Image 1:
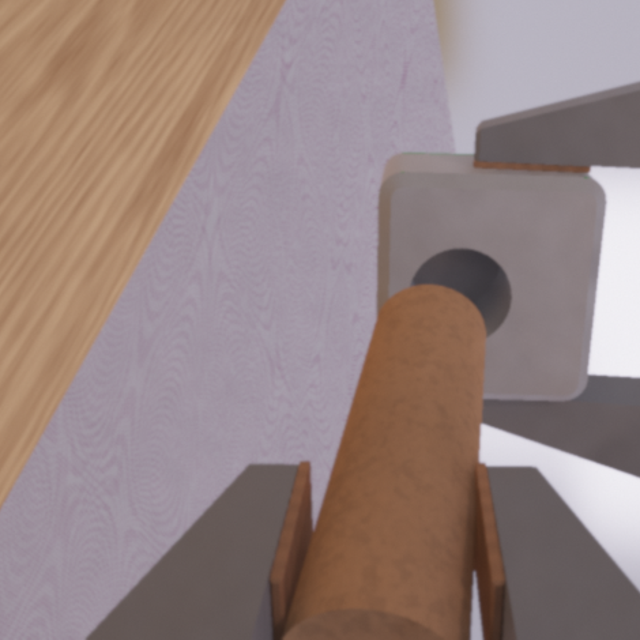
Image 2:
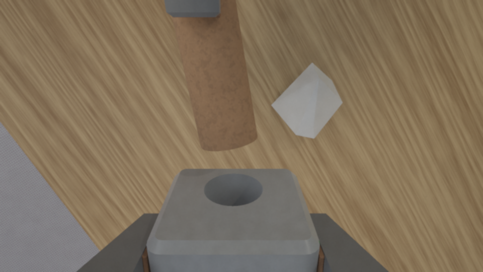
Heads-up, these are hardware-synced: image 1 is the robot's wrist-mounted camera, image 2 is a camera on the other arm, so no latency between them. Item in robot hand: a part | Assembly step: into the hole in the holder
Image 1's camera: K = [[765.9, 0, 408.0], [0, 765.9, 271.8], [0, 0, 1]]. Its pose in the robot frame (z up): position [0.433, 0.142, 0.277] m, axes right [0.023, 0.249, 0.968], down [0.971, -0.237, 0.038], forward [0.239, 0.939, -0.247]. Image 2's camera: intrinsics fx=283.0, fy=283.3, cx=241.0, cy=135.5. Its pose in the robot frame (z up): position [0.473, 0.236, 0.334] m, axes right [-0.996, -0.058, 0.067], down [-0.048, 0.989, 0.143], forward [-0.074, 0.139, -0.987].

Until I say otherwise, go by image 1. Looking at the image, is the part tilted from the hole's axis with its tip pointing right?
yes
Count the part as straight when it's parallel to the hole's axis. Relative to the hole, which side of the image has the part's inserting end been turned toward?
Right
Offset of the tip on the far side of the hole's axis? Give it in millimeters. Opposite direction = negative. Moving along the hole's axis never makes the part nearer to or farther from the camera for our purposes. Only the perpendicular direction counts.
0
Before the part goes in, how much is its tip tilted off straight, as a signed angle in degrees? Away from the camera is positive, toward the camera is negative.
-8.8°
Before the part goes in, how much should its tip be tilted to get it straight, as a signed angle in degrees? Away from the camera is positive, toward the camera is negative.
+8.8°
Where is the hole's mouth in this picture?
(460, 297)
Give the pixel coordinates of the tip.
(430, 333)
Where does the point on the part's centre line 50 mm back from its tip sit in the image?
(381, 615)
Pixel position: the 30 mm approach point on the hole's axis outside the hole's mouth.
(473, 376)
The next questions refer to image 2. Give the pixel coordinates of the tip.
(229, 140)
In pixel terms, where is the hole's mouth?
(233, 188)
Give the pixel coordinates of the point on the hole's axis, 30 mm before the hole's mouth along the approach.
(232, 87)
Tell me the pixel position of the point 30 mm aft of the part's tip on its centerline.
(208, 33)
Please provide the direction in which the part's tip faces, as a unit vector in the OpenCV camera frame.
[0.17, 0.95, 0.27]
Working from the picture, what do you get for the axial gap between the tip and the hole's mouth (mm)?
13 mm
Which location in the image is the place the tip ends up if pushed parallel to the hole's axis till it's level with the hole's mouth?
(229, 179)
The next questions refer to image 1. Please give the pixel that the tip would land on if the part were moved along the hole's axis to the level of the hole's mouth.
(428, 303)
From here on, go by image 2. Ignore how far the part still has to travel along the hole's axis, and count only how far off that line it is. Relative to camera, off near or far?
Far
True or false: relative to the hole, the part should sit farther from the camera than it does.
False
